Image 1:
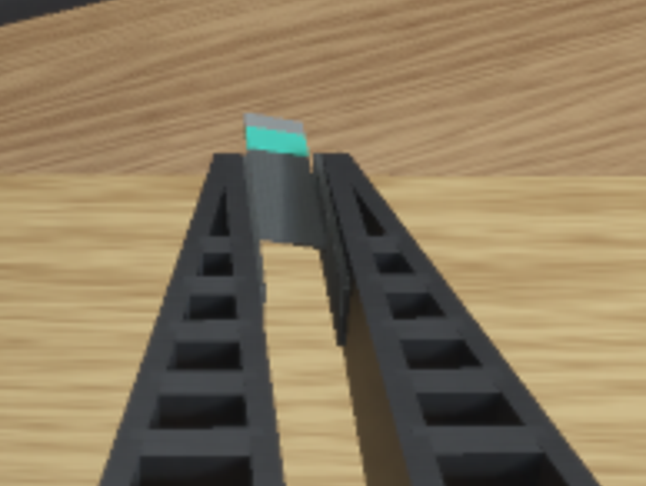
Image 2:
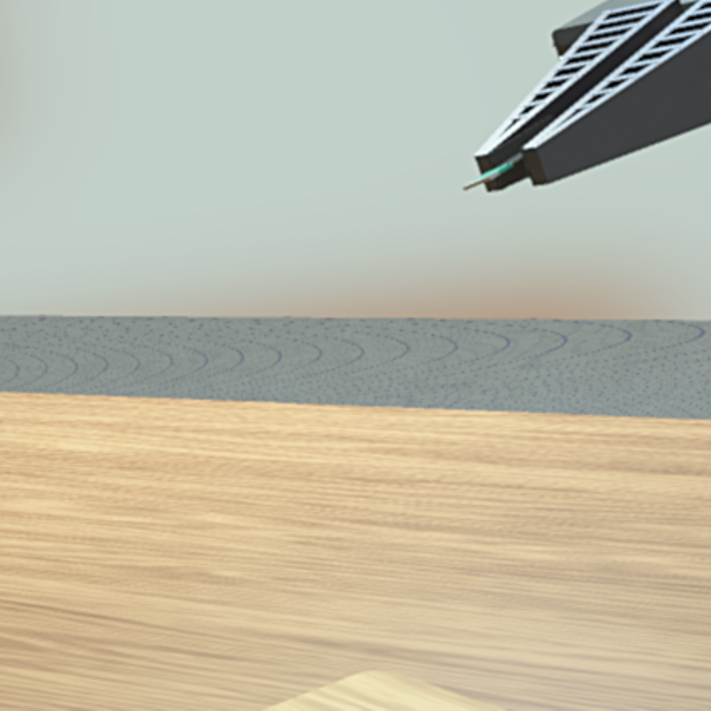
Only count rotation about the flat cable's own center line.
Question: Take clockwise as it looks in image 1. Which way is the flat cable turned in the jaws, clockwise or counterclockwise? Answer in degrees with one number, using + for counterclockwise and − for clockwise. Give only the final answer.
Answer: -11.8
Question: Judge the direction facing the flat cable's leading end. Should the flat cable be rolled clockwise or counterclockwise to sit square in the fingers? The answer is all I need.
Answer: Clockwise
